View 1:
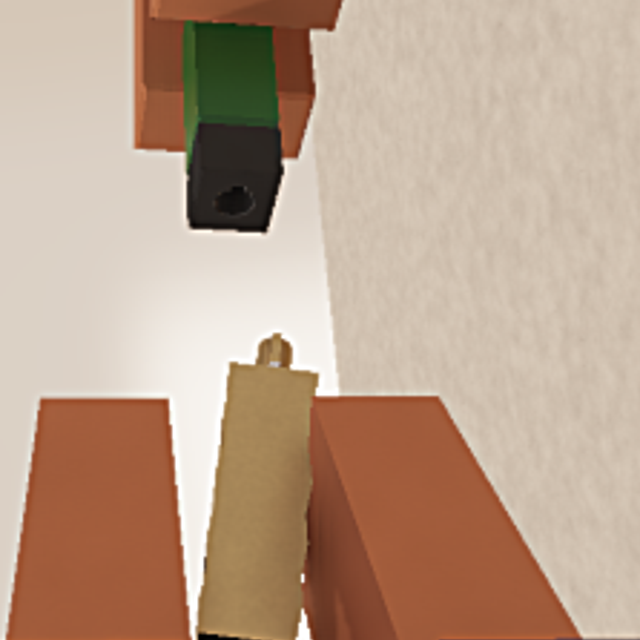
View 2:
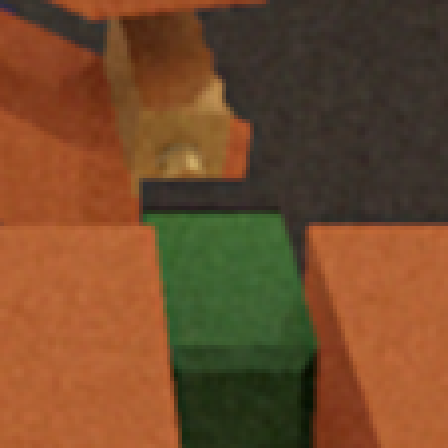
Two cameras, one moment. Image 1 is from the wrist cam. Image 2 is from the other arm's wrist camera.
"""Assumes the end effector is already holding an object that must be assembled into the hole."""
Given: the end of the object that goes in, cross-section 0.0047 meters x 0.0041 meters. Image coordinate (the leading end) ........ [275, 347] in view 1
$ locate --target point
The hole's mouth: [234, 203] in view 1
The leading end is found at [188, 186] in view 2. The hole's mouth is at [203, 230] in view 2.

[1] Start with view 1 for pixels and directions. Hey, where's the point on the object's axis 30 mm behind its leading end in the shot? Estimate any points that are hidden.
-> [252, 577]

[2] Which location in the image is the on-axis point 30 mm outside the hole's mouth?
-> [246, 413]

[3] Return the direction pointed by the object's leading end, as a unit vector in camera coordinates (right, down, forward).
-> [0.13, -0.77, 0.62]

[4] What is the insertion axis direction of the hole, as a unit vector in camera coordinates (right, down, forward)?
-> [-0.01, -0.83, 0.55]

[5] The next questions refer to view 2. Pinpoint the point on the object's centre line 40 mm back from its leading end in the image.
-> [144, 20]

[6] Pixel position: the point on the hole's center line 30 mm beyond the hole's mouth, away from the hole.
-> [182, 121]

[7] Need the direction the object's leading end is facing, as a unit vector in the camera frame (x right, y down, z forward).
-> [0.07, 0.48, -0.88]

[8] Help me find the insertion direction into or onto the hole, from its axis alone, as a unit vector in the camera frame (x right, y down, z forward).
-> [0.00, 0.34, -0.94]

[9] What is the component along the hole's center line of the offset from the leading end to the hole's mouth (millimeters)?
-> 20.9 mm

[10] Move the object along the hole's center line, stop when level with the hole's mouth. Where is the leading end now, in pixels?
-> [203, 270]

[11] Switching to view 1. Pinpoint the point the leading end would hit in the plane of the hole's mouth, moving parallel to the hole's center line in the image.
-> [265, 206]

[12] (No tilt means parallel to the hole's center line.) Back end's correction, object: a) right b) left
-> a

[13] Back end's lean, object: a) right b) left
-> b

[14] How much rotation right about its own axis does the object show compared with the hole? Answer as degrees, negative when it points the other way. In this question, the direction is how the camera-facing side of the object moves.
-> -5

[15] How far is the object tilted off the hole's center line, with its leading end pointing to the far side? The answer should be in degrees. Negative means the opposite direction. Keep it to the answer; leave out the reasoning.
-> 6

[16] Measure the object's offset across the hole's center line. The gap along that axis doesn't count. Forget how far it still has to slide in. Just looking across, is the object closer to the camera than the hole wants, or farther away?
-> farther away

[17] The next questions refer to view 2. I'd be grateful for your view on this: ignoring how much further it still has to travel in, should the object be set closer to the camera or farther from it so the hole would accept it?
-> closer

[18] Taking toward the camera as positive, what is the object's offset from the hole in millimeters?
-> -3.7 mm
